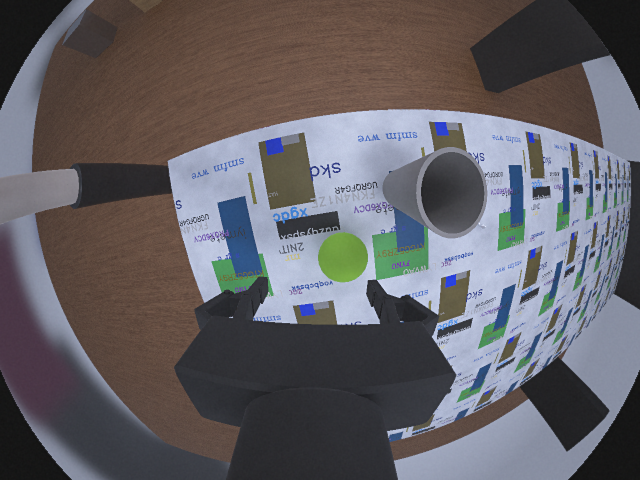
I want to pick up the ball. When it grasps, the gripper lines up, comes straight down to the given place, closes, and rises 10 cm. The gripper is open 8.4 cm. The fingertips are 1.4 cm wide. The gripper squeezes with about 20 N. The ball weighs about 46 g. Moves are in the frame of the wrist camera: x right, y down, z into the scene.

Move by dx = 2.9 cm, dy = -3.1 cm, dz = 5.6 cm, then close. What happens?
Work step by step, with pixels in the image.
Open fingertips: [306, 245] and [381, 247]
Their height above the table: 1.7 cm
Way in: clear.
The fingers overlap it by 3.6 cm from their tips.
Width at the pads: 5.2 cm
Once gripped, the pads press on it about 10° from head-on.
Weight: about 46 g
Center of mass: [343, 257], 0.9 cm horizontally from the middle of where it's gripped
The pads can hold that.
Answer: It's held firmly, and lifts cleanly.

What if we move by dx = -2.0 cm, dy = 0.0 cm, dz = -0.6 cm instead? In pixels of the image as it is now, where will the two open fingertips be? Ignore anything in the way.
[244, 284] and [344, 289]

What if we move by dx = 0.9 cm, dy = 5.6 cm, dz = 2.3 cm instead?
[284, 333] and [367, 334]
